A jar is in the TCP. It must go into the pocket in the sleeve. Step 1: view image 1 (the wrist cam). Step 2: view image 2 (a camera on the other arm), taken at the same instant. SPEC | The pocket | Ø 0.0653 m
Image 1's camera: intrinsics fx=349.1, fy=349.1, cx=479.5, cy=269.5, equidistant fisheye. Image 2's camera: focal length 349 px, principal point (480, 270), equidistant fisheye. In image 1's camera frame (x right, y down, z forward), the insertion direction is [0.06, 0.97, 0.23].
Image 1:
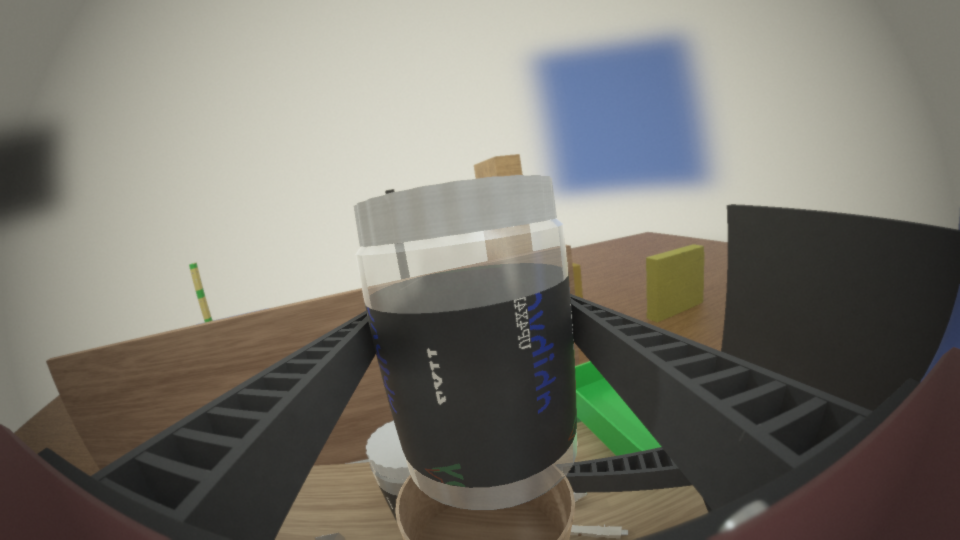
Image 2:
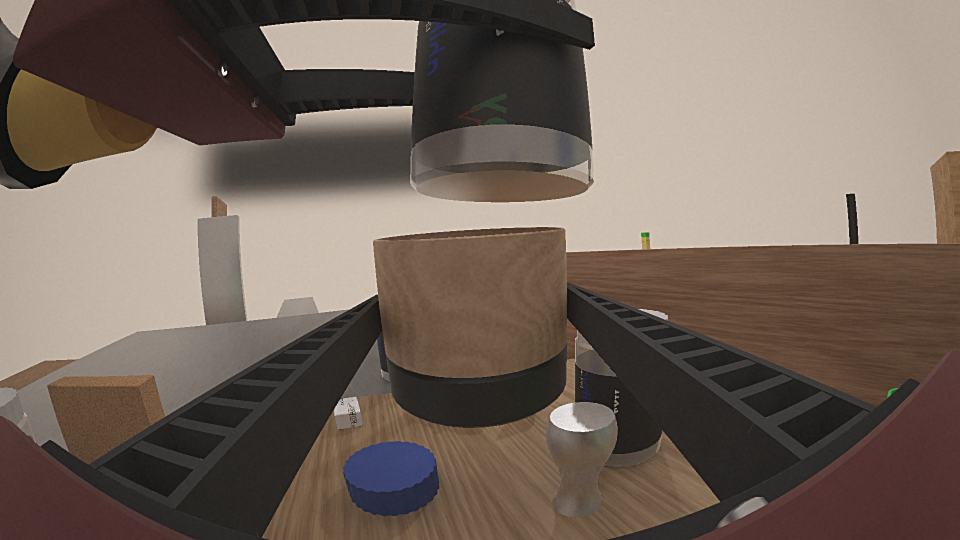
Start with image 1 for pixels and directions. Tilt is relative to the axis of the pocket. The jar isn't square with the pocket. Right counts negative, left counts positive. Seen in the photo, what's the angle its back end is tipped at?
4°
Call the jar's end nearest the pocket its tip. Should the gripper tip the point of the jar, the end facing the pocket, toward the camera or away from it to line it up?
Away from it
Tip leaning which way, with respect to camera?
Toward the camera.
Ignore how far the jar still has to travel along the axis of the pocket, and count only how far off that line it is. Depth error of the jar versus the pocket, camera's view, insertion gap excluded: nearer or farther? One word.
farther
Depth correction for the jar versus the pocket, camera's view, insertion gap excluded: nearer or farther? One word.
nearer
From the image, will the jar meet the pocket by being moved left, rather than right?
Yes
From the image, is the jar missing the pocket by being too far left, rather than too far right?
No
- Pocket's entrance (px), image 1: (484, 499)
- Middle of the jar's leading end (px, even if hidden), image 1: (492, 452)
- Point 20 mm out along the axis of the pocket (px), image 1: (481, 464)
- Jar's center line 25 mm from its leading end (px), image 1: (483, 398)
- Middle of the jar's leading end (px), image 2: (502, 190)
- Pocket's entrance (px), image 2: (468, 232)
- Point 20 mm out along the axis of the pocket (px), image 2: (465, 176)
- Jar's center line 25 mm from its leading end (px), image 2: (501, 124)
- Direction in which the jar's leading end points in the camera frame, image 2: [0.00, 1.00, 0.05]
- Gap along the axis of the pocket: 14.2 mm
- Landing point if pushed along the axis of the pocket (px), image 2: (504, 230)
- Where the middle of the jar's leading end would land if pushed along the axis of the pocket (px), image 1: (493, 476)
